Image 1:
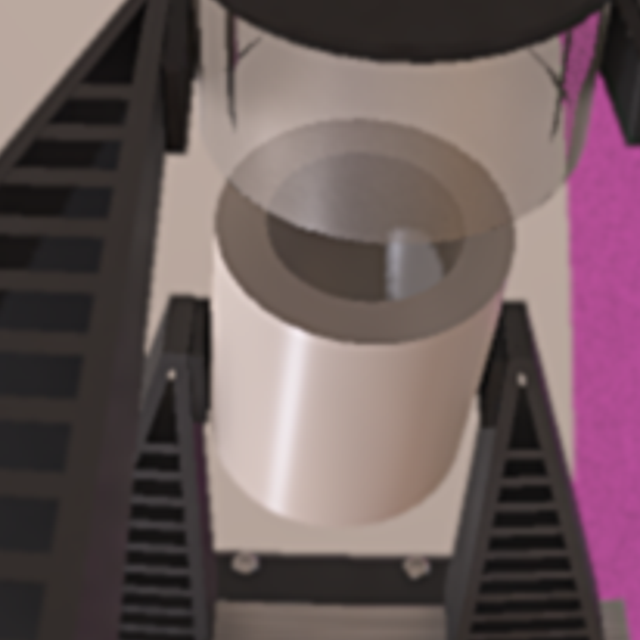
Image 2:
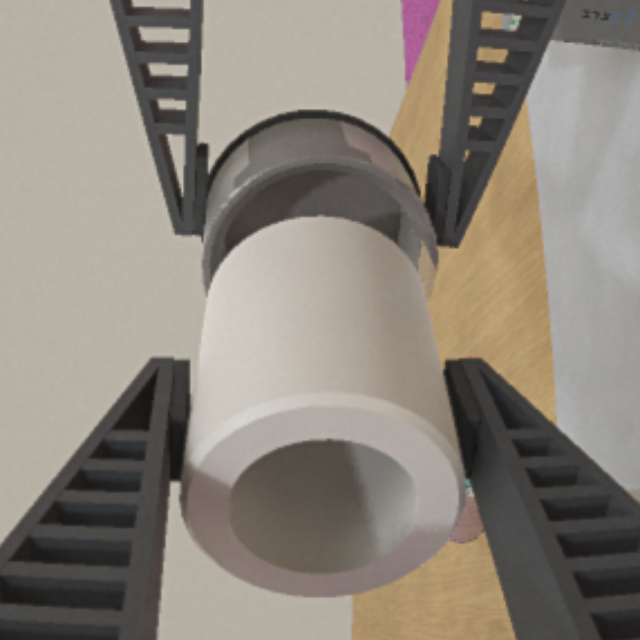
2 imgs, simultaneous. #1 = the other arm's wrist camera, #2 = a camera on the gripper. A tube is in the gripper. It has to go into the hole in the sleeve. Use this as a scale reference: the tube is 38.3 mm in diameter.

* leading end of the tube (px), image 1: (366, 223)
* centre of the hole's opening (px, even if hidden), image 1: (393, 108)
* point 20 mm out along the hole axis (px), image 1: (385, 229)
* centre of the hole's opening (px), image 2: (321, 269)
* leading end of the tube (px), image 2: (316, 314)
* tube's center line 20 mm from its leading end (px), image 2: (319, 384)
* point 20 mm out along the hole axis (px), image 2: (330, 318)
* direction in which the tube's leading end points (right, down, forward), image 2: [0.06, -0.46, 0.89]
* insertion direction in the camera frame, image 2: [0.01, -0.38, 0.92]
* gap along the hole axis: 18.9 mm
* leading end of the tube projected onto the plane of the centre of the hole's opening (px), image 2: (308, 268)
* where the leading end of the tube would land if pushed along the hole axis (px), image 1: (372, 109)
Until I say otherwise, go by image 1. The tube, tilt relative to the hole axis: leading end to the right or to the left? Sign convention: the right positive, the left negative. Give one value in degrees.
3.2
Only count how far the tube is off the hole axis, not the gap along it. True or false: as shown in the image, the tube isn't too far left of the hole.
False
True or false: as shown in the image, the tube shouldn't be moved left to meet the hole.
True
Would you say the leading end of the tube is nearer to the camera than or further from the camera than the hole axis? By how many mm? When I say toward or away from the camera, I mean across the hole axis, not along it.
nearer, 0.3 mm
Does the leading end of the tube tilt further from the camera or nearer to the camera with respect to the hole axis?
nearer
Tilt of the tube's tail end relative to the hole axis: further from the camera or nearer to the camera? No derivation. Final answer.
further
